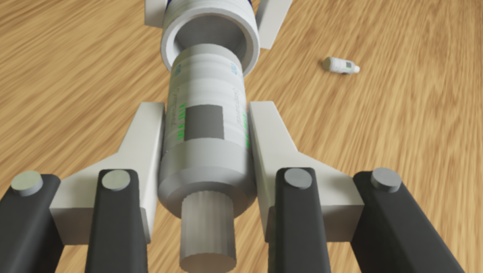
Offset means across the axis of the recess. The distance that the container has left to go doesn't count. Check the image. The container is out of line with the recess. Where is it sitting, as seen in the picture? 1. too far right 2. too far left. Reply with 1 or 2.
2
